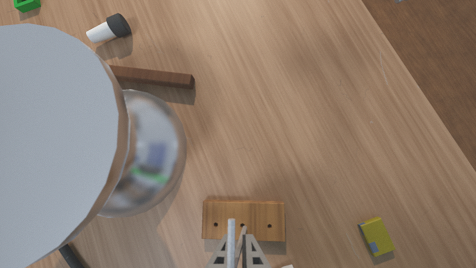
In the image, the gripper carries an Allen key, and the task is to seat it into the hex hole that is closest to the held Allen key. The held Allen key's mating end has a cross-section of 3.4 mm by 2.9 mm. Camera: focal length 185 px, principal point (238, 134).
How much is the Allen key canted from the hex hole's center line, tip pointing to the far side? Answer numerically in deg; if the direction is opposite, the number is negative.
1
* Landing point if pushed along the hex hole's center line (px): (244, 227)
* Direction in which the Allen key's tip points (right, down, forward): [0.13, 0.18, 0.98]
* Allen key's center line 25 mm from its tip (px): (241, 240)
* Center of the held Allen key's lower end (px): (244, 227)
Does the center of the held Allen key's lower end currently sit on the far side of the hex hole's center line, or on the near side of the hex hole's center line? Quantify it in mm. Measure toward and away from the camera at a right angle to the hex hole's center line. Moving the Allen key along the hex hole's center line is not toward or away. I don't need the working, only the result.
1 mm to the far side
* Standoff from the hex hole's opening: 1 mm
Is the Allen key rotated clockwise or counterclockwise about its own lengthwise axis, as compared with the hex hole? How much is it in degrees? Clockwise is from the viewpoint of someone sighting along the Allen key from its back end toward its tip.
Can't tell exactly from this view: probably between 45 degrees clockwise and 7 degrees counterclockwise. A closer look or another angle would help.
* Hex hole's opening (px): (242, 225)
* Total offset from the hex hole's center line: 2 mm
